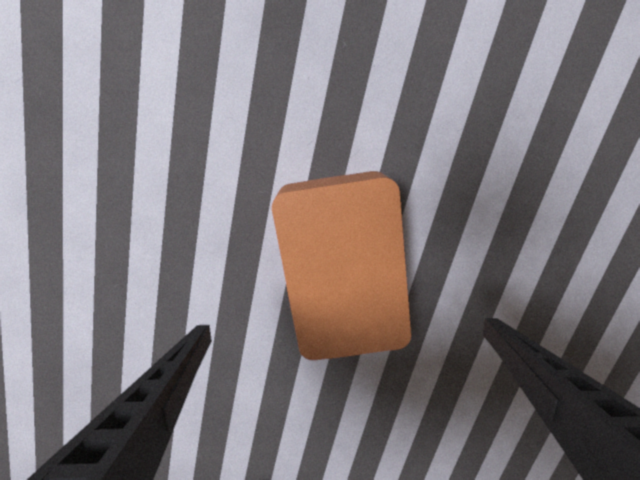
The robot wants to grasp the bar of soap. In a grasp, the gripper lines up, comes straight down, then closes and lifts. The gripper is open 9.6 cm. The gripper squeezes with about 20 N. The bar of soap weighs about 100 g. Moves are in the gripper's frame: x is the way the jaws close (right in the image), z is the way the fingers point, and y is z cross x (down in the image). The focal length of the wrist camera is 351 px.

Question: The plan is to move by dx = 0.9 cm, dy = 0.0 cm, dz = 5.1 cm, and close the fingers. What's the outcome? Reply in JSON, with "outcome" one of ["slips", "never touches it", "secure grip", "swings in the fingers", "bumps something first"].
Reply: {"outcome": "secure grip"}

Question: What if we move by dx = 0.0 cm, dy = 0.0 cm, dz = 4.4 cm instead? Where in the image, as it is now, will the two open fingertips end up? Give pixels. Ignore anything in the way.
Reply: (237, 280) and (440, 276)

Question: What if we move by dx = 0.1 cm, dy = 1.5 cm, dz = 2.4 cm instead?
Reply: (232, 332) and (454, 327)

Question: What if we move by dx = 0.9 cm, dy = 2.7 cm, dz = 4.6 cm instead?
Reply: (261, 327) and (453, 323)

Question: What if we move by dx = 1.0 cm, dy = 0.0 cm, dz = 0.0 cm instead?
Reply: (240, 332) and (512, 326)
